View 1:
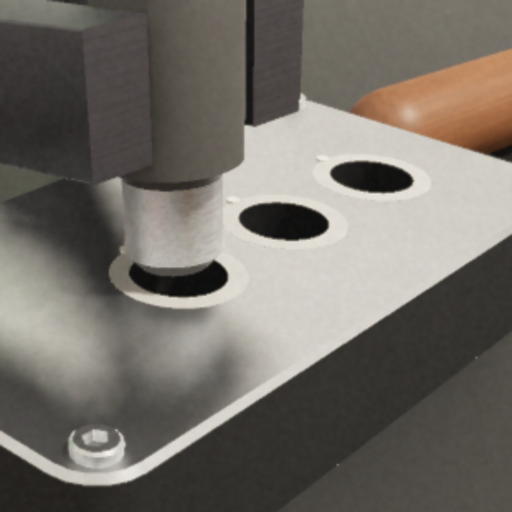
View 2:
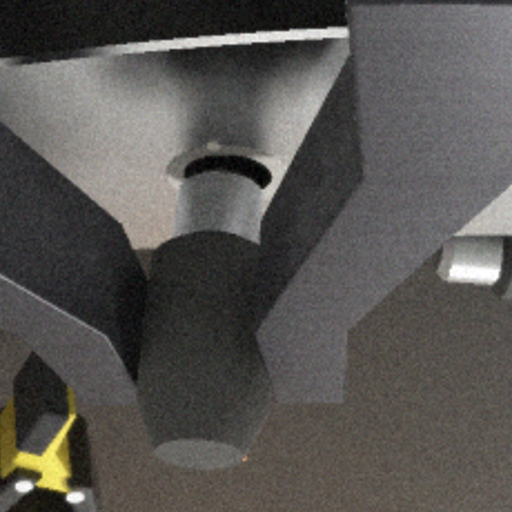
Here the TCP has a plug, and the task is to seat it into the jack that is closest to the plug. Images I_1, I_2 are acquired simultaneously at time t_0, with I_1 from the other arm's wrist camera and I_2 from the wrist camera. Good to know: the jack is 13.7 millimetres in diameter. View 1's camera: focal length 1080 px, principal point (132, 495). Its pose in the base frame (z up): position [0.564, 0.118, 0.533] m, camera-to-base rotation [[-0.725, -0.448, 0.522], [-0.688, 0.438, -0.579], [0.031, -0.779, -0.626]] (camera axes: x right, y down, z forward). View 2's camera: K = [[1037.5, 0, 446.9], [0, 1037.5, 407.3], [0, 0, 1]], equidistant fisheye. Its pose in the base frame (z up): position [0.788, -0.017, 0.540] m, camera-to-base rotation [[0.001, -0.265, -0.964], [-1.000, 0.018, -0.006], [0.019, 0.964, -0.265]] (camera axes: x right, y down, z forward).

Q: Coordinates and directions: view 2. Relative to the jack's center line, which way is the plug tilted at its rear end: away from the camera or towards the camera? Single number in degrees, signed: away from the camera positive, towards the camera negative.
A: -6.4

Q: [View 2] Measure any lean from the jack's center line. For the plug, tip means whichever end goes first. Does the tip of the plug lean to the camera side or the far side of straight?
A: It leans to the far side, by 6.4°.

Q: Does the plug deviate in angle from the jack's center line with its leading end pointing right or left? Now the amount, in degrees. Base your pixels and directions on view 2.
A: 1.3 deg right

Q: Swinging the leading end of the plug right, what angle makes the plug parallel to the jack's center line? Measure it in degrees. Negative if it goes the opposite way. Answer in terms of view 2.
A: -1.3

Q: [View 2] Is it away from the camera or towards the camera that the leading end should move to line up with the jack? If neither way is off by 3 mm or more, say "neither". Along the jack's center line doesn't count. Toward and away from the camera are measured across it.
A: neither

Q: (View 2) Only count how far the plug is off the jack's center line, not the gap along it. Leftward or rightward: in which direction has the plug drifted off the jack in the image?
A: Leftward

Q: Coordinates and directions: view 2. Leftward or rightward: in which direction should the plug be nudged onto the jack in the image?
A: Rightward
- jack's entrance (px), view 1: (178, 273)
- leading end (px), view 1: (174, 262)
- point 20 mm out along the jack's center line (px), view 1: (188, 128)
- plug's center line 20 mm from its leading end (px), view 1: (170, 111)
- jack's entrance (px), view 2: (227, 175)
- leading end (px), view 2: (222, 185)
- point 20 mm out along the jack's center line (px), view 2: (219, 297)
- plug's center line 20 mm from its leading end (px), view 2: (211, 302)
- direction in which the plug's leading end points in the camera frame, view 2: [-0.02, -0.93, 0.37]
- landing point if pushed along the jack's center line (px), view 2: (222, 175)
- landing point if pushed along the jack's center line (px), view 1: (173, 275)
